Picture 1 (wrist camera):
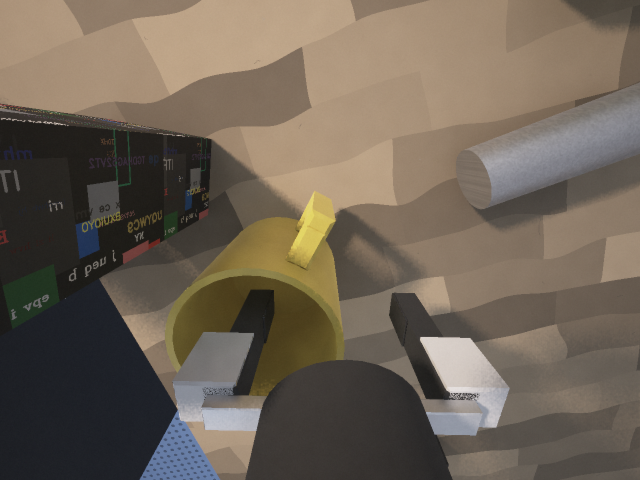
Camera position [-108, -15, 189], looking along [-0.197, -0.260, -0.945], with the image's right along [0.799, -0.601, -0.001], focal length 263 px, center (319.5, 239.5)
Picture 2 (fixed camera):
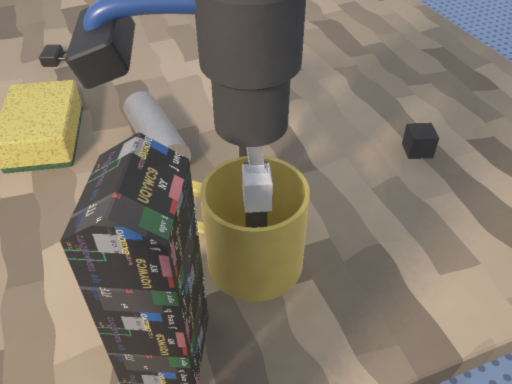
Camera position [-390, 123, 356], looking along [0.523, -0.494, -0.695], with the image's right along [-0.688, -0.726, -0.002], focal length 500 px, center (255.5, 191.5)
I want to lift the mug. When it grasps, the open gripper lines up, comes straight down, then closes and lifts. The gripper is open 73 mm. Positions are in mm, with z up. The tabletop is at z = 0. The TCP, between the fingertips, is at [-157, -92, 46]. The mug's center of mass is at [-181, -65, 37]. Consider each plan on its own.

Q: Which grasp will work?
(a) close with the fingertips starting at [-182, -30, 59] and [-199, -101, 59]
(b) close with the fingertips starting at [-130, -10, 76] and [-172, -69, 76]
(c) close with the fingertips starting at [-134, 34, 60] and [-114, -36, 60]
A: (b)

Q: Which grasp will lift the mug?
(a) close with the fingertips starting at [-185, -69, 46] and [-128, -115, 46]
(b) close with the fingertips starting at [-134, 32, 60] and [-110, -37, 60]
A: (a)

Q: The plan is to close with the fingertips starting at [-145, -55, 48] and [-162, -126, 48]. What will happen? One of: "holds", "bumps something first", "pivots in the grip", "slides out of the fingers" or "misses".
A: bumps something first
